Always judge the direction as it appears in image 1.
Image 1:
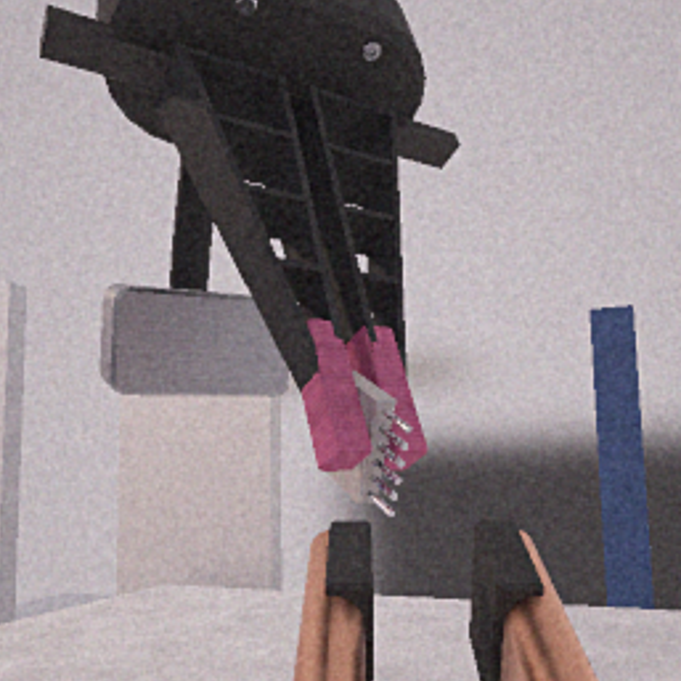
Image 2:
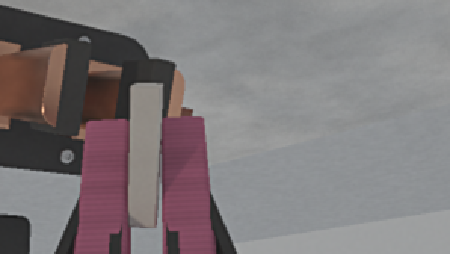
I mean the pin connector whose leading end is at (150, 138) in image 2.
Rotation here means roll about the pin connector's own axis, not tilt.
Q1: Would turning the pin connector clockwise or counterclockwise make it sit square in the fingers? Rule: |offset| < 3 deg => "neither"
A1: clockwise
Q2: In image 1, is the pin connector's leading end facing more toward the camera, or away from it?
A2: toward
